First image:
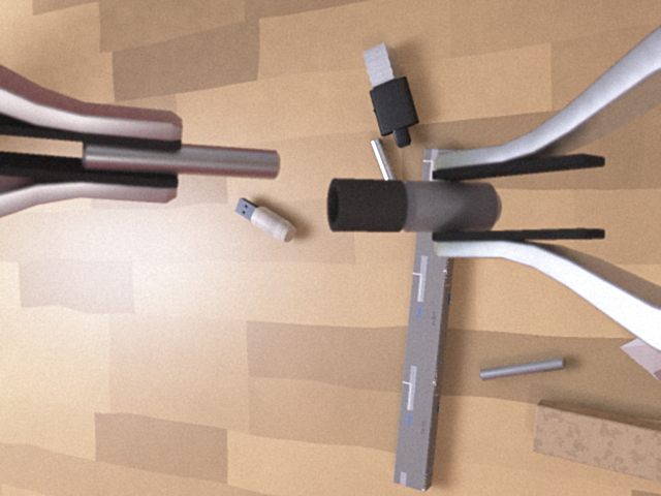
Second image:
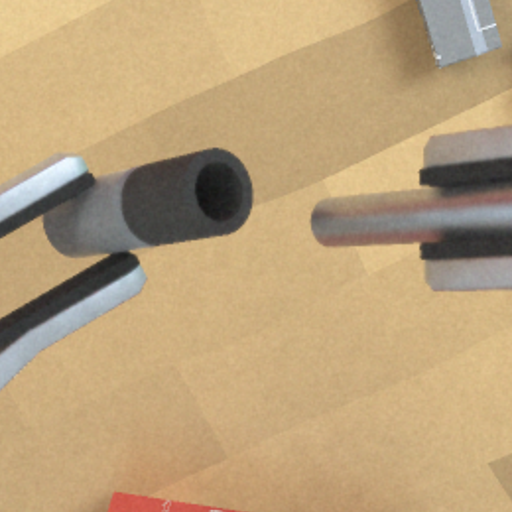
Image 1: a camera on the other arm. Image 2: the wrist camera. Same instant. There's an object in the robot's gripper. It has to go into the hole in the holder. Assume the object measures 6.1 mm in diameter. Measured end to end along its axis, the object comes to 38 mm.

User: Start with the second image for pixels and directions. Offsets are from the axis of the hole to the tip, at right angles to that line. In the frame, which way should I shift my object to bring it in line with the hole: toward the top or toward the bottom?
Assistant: top

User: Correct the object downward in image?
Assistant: No

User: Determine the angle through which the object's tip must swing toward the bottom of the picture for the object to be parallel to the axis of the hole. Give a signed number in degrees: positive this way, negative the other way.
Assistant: 3

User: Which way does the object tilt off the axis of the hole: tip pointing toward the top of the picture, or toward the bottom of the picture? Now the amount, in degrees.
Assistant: 3 degrees up

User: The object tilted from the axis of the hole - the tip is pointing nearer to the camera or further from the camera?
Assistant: Further

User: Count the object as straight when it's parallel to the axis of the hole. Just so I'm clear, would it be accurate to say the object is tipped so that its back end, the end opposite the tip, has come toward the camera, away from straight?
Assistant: Yes

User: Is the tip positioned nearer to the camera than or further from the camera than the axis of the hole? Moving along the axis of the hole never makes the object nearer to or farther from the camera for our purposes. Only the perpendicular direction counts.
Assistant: Further
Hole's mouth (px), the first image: [333, 204]
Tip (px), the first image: [277, 165]
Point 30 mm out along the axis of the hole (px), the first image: [183, 202]
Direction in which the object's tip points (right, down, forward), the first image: [0.94, 0.02, 0.34]
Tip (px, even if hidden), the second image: [326, 222]
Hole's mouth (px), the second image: [219, 191]
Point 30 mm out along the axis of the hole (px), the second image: [389, 157]
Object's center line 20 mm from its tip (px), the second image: [441, 214]
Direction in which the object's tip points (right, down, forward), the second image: [-0.56, -0.03, 0.83]
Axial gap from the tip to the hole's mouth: 10.8 mm
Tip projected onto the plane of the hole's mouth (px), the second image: [270, 231]
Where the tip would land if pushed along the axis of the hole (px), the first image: [328, 166]

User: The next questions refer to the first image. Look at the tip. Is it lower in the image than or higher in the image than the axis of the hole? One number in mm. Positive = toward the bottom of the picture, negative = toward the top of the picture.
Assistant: -7.8

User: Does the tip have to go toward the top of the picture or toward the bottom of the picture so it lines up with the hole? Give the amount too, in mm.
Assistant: 7.8 mm down
